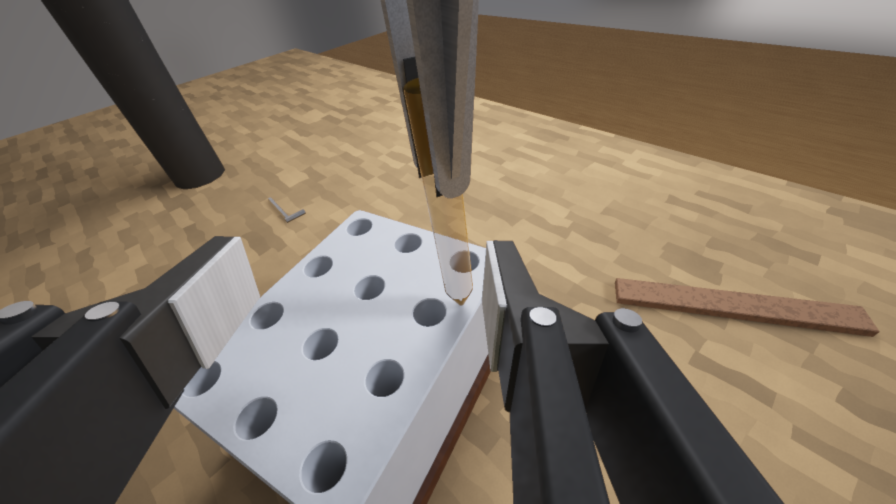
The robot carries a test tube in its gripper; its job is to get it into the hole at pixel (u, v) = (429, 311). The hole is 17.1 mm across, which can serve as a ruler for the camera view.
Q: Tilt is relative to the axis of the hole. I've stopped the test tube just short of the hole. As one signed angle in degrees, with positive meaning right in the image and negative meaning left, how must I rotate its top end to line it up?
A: 2°
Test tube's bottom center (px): x=461, y=302
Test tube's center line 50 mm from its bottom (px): x=449, y=230
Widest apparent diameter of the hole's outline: 33 px
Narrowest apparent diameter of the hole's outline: 27 px
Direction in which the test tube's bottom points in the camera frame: [0.12, 0.70, 0.71]
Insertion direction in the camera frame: [0.09, 0.71, 0.70]
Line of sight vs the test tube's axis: 37 degrees
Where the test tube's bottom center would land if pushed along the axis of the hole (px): x=461, y=305
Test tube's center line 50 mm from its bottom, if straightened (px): x=453, y=229
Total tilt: 2 degrees
